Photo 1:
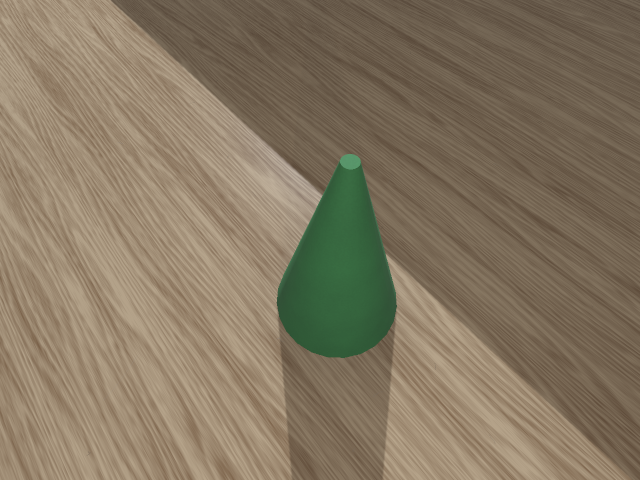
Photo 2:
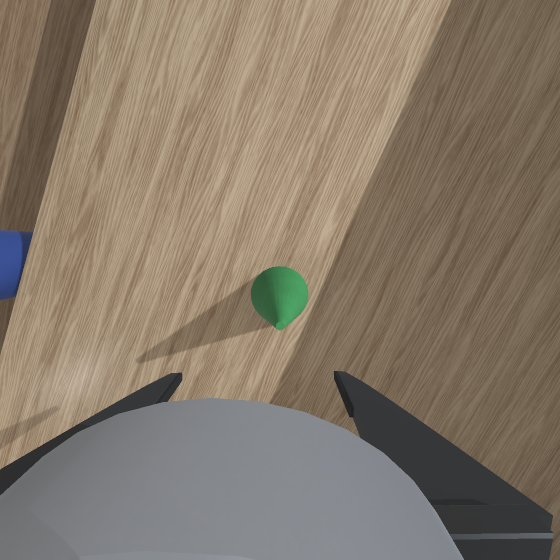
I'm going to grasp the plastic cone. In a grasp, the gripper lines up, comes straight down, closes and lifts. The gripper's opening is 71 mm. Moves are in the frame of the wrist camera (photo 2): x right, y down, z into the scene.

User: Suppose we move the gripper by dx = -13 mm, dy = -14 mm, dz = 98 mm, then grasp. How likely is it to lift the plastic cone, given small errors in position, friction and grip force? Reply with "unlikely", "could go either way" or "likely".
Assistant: could go either way

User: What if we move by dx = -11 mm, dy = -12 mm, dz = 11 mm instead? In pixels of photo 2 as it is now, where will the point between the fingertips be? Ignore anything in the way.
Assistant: [237, 343]

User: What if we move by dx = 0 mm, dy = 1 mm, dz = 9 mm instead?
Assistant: [259, 371]

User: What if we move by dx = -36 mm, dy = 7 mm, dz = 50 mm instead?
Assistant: [211, 357]

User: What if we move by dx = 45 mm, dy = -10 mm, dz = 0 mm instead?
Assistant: [354, 353]

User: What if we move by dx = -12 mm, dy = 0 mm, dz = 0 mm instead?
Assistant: [232, 375]

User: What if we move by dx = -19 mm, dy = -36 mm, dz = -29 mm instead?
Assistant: [198, 305]

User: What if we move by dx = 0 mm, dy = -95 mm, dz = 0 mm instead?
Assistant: [258, 172]

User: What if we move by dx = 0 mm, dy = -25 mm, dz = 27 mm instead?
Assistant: [262, 314]
